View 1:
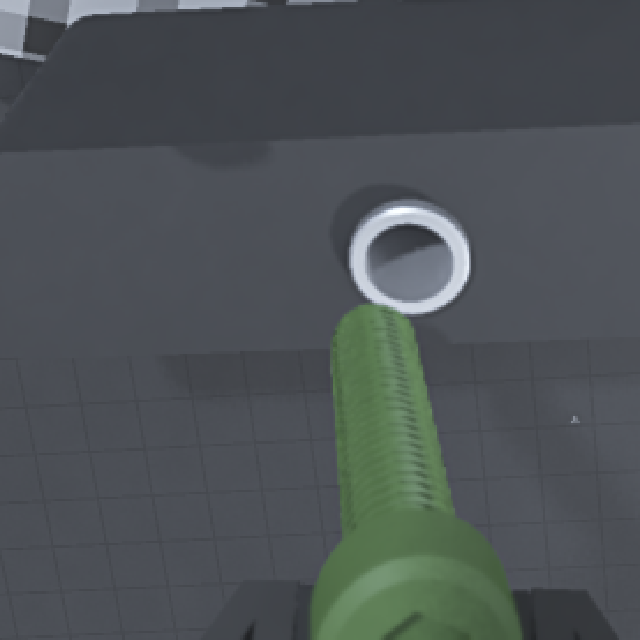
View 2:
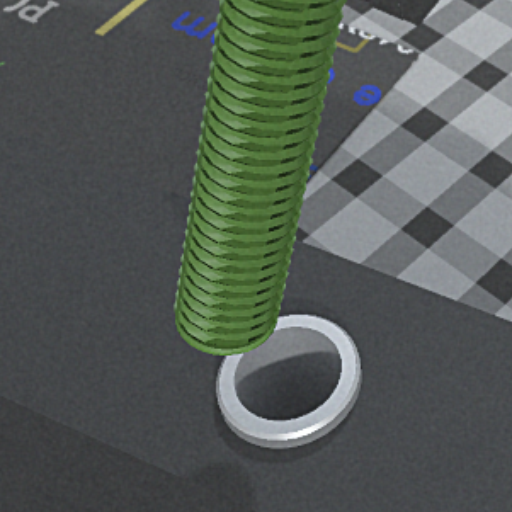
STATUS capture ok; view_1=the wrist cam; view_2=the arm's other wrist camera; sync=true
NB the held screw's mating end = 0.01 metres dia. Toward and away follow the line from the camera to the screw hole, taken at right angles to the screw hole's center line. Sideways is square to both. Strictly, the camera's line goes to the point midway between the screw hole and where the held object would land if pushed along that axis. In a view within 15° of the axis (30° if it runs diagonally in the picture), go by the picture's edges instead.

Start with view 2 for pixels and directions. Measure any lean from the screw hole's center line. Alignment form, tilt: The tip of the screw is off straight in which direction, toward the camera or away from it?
The tip is off straight by 4° toward the camera.
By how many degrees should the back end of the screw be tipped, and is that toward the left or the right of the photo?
17°, toward the left.
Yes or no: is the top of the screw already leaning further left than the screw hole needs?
no
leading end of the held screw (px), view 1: (372, 344)
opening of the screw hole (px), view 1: (409, 263)
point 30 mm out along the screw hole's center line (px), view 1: (396, 454)
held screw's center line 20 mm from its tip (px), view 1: (385, 433)
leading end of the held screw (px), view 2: (225, 318)
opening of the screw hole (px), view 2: (288, 372)
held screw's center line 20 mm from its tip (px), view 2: (253, 164)
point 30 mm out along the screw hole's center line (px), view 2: (245, 188)
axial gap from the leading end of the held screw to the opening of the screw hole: 11 mm
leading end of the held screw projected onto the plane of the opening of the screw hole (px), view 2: (242, 378)
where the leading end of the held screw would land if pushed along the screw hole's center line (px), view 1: (379, 282)
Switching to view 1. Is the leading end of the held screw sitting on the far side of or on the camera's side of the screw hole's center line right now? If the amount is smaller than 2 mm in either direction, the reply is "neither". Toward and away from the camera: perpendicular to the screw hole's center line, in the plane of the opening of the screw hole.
far side
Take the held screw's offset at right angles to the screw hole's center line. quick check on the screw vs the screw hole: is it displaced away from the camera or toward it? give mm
away from the camera, 3 mm
